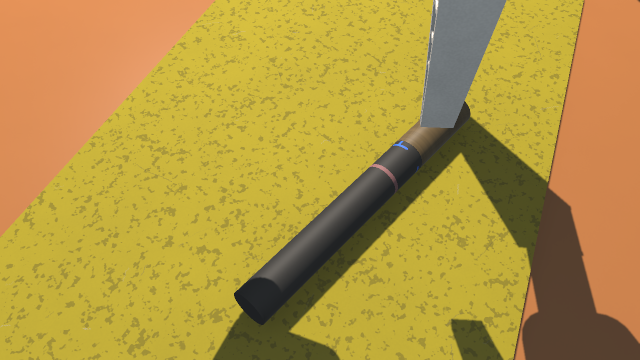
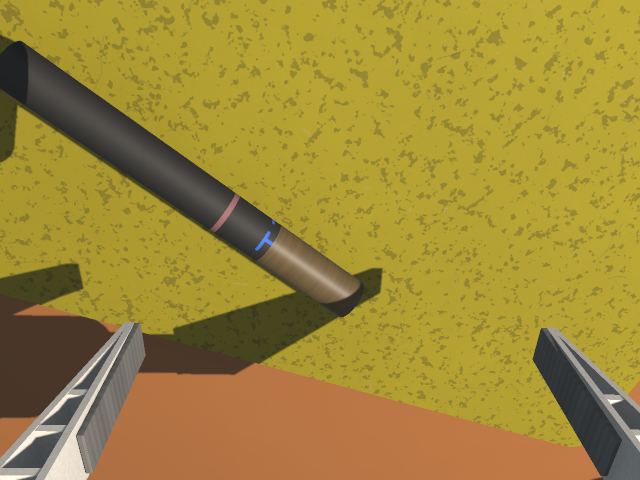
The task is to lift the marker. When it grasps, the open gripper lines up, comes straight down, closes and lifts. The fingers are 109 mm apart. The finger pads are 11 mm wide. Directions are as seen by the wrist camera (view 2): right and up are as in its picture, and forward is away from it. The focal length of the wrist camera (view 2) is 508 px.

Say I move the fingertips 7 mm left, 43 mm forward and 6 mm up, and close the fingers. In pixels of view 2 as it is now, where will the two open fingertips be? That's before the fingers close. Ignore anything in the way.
[166, 299] and [468, 304]

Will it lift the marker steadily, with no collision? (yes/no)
no

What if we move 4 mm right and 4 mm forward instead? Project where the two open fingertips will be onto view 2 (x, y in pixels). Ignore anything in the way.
[160, 336] and [543, 340]

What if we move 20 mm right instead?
[216, 338] and [607, 343]

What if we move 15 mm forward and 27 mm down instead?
[160, 417] and [515, 420]

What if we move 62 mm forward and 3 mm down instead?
[197, 315] and [470, 318]

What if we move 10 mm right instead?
[180, 338] and [572, 343]
